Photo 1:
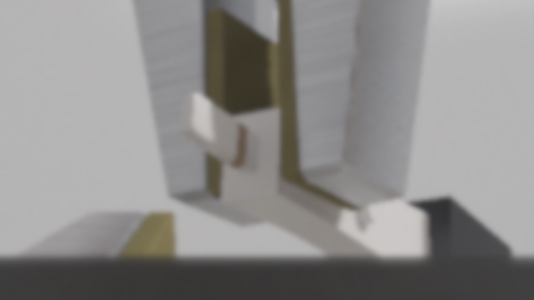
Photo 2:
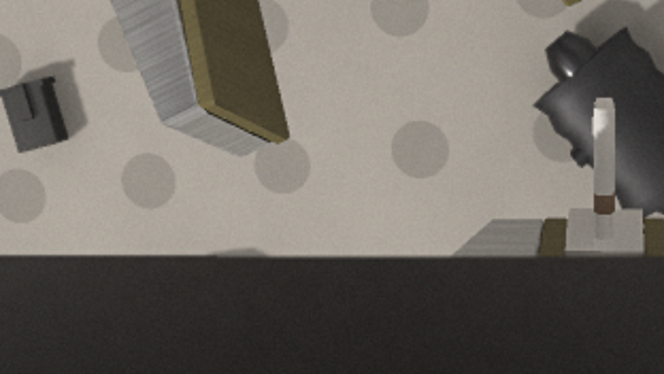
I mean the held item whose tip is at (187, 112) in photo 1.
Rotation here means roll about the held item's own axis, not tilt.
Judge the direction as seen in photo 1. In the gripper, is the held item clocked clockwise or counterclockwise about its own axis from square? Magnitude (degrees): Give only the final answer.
Clockwise, 2°
